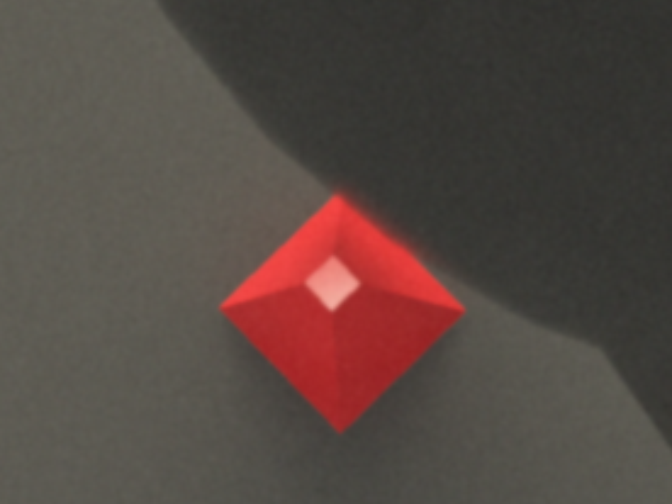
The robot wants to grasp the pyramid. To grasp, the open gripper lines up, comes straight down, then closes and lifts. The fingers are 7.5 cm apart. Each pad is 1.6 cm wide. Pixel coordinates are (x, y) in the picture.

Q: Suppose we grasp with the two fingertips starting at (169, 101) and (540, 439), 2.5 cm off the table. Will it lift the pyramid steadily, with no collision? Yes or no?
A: Yes
